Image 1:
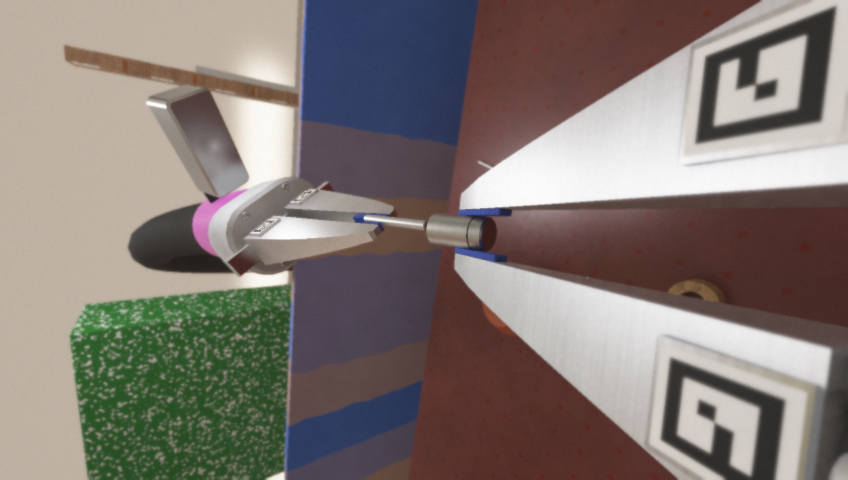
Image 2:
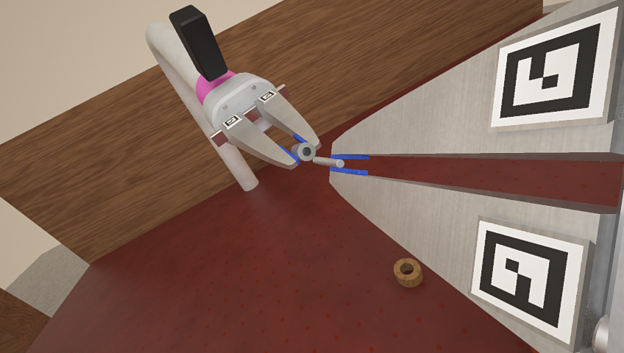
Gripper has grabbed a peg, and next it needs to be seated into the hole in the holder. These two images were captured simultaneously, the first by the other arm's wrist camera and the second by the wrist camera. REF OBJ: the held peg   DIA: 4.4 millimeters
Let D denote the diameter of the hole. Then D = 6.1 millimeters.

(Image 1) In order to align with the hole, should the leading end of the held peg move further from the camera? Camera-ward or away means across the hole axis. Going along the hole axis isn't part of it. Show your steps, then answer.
Image 1: tip at x=426, y=225, hole at x=436, y=228
Image 2: tip at x=315, y=160, hole at x=306, y=151
Let g be the gap along the axis, d the offset away from image 1's camera, and s the offset downward in image 1
s ≈ -0.9 mm
In image 1 it looks 4.3 mm out along the axis: 0.8 g - 0.6 d = 4.3
In image 2 it looks 5.6 mm across the axis (down is positive): 0.82 d - 0.57 s = 5.6
Solving: g = 10.0 mm, d = 6.2 mm
Answer: no

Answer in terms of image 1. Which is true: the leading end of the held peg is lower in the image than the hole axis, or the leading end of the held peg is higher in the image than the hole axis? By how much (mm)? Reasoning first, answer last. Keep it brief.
Tip at x=426, y=225, hole at x=436, y=228
Gap along the axis ≈ 10.0 mm
Pushed straight in, it lands at x=445, y=227
Its miss has a component of 2.2 px toward the top of the picture
Scale that way ≈ 2.44 px/mm
Offset = 2.2 / 2.44 = 0.9 mm
Answer: higher, 0.9 mm

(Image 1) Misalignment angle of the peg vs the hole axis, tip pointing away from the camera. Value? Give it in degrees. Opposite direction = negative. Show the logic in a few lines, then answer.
Tip at x=426, y=225
30 mm back along its center line: x=380, y=220
If it were straight, that would be at x=379, y=220
The difference has a component of 0.9 px further from the camera
At about 1.48 px/mm, that's 0.9 / 1.48 = 0.6 mm
Its back end leans asin(0.6 / 30) = 1° that way, so its tip points nearer to the camera
Answer: -1

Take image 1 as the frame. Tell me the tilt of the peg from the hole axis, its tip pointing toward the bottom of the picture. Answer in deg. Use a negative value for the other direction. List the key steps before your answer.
Tip at x=426, y=225
30 mm back along its center line: x=380, y=220
If it were straight, that would be at x=379, y=220
The difference has a component of 0.6 px toward the top of the picture
At about 2.03 px/mm, that's 0.6 / 2.03 = 0.3 mm
Its back end leans asin(0.3 / 30) = 1° that way, so its tip points toward the bottom of the picture
Answer: 1
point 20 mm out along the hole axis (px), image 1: x=400, y=224
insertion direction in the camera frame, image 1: [0.77, 0.11, -0.63]
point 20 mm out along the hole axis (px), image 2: x=315, y=151
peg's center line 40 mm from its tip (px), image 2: x=340, y=163
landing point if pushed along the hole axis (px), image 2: x=311, y=159

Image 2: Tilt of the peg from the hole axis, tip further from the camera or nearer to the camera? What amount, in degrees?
0°

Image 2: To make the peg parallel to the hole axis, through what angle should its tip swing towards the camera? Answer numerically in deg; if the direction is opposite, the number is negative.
0

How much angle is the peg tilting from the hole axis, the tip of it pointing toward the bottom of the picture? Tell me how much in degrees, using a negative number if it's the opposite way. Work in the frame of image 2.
-1

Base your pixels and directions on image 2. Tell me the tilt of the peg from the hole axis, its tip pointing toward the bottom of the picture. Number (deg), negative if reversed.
-1
